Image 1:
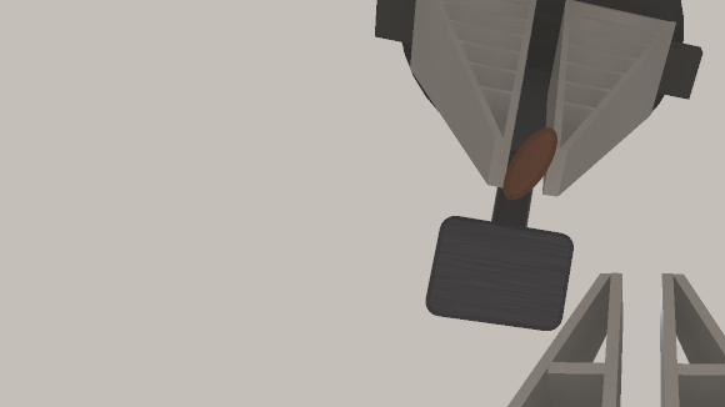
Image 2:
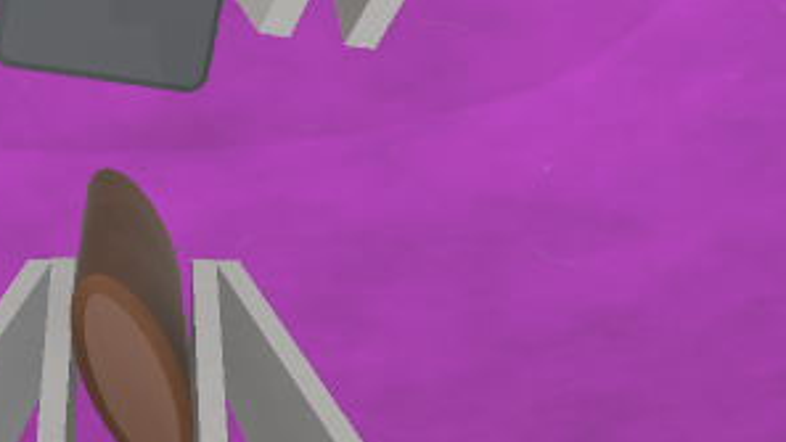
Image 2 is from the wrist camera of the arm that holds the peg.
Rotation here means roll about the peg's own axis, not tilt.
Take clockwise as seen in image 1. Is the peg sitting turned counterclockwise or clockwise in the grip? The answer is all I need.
Clockwise

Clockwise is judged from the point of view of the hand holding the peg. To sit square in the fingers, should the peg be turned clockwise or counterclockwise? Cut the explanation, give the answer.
Clockwise

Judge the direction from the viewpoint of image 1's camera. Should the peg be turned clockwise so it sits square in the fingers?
No

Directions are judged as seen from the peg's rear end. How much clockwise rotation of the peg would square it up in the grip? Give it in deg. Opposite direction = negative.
22.8
